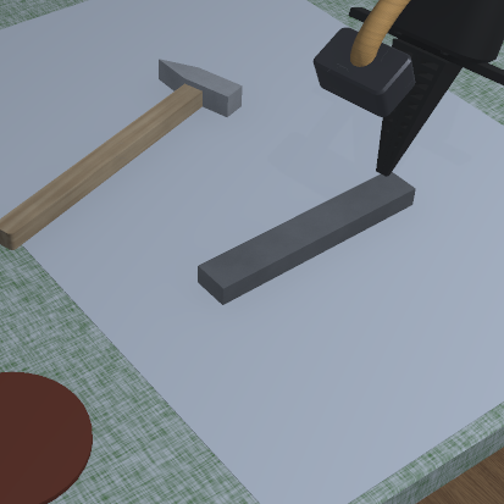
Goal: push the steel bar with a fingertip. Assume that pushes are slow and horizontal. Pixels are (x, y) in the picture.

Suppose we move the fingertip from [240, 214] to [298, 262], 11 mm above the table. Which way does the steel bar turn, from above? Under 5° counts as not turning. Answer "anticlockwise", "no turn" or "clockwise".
anticlockwise
